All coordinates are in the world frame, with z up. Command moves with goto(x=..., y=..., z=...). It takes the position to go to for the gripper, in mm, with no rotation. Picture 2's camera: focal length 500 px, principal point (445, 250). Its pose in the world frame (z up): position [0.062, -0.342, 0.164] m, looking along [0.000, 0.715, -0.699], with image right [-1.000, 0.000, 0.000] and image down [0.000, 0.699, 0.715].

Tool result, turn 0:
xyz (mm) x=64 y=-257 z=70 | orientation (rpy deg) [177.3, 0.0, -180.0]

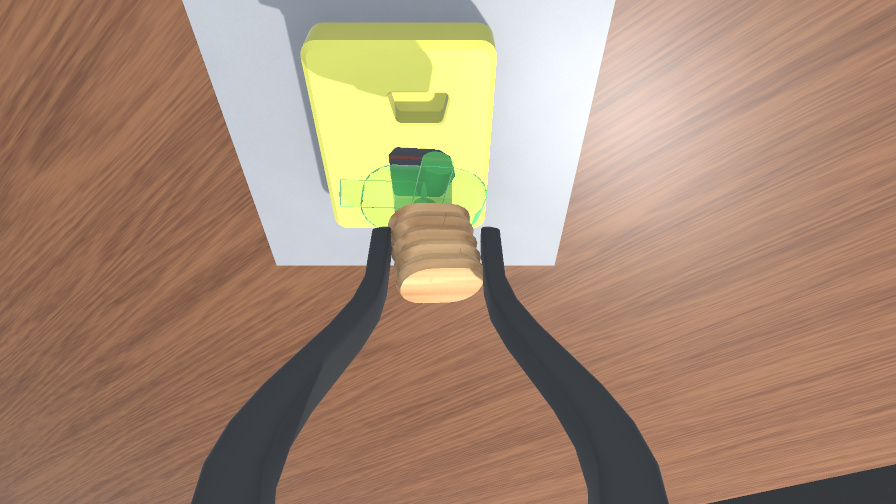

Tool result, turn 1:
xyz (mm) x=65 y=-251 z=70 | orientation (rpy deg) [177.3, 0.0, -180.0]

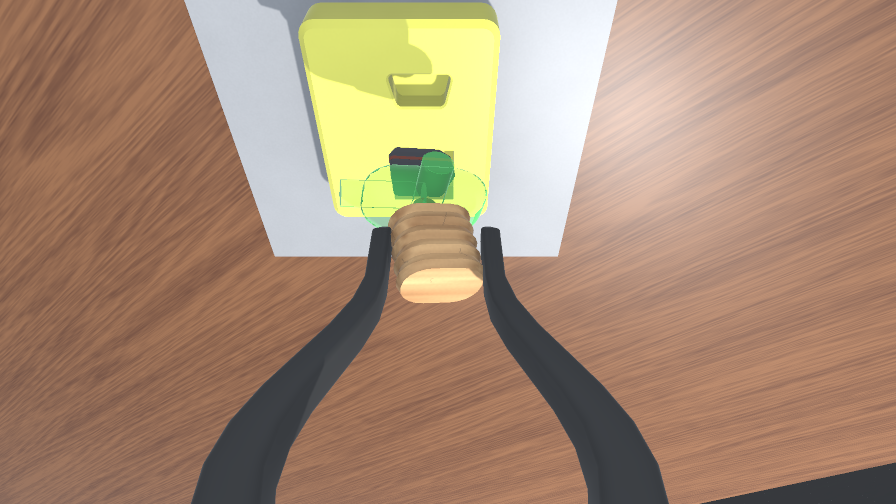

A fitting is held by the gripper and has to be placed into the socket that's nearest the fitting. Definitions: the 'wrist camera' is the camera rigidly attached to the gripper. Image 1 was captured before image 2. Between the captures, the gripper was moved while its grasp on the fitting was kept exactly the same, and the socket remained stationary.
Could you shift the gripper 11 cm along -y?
goto(x=65, y=-361, z=70)
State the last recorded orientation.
[177.3, 0.0, -180.0]
